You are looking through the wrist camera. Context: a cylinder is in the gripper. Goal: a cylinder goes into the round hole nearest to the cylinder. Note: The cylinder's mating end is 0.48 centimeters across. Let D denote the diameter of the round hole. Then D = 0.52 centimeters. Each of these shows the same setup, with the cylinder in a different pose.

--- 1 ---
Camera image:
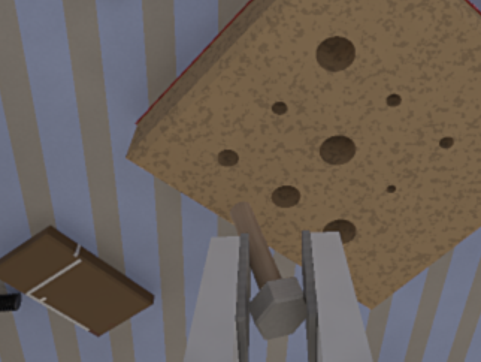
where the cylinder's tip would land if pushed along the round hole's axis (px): x=241, y=174

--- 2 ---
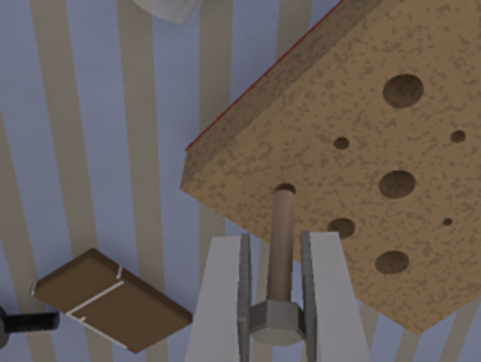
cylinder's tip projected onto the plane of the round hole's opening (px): x=284, y=178

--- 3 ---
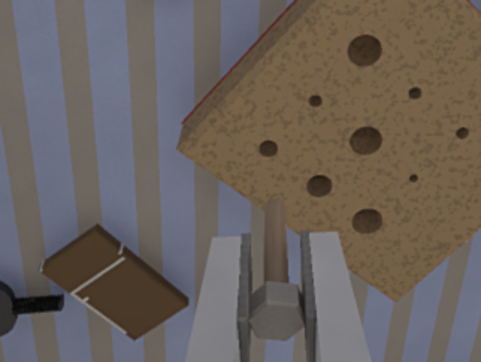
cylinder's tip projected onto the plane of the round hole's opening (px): x=272, y=146
